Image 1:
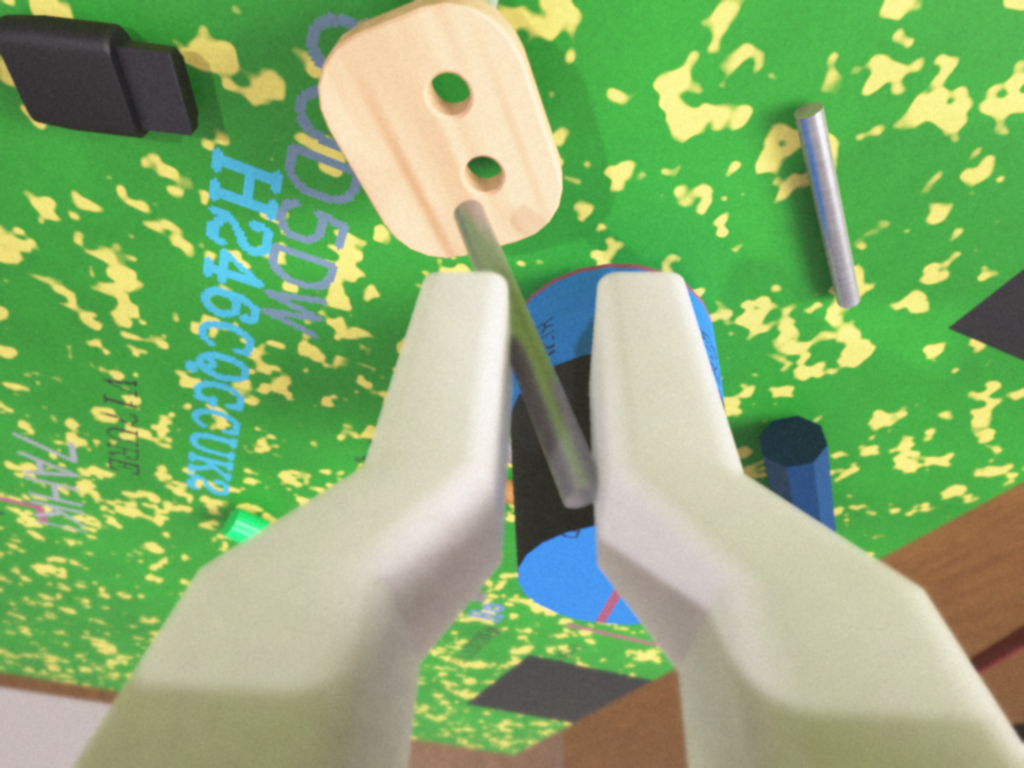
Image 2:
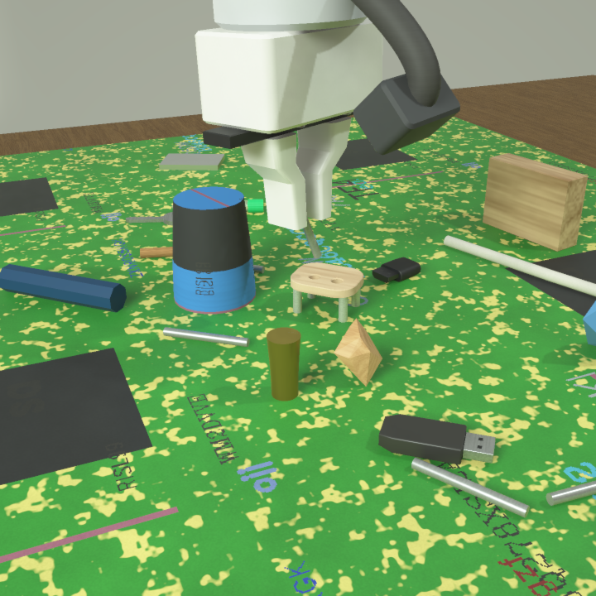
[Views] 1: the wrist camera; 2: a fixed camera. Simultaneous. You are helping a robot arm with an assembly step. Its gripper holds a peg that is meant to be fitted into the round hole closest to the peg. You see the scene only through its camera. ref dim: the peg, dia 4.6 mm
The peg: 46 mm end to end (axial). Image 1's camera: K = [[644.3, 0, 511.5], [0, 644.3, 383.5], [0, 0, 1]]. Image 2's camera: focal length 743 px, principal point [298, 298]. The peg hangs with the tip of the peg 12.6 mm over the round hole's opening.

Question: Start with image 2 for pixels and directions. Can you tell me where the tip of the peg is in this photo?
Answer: [317, 255]
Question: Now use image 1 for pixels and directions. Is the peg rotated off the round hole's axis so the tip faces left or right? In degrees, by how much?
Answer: 21 degrees left
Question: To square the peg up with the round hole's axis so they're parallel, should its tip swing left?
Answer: no
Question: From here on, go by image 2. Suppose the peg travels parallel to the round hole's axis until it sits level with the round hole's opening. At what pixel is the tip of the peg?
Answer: [317, 276]
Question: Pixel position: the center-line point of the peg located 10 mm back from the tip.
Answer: [312, 241]
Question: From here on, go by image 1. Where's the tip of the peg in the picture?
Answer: [468, 213]
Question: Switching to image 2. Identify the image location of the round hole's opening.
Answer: [314, 276]
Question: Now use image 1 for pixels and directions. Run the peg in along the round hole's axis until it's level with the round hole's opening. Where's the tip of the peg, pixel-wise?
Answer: [476, 168]
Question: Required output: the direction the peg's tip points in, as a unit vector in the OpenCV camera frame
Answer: [-0.29, -0.77, 0.57]
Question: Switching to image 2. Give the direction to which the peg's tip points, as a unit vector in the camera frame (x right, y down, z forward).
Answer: [0.32, 0.76, 0.57]
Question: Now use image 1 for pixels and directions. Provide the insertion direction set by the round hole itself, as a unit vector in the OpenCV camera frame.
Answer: [0.05, -0.74, 0.67]
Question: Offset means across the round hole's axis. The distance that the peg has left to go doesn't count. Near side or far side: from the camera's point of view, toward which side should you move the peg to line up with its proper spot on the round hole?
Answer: Far side
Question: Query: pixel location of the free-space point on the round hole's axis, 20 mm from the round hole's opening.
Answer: [471, 252]
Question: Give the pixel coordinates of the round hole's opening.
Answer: [483, 176]
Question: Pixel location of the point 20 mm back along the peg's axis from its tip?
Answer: [509, 312]
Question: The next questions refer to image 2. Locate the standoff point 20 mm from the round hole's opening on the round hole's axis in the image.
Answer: [314, 243]
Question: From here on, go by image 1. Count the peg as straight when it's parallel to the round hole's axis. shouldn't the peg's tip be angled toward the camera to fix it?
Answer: no
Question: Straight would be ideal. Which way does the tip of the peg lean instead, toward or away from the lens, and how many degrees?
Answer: Toward the lens, 3°
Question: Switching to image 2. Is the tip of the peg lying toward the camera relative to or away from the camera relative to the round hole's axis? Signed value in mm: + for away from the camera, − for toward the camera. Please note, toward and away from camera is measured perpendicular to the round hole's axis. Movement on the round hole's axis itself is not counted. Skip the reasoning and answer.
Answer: -0.2
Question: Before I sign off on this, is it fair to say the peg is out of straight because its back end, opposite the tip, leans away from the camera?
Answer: No
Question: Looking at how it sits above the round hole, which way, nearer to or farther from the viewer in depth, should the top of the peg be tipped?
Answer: Away from the viewer
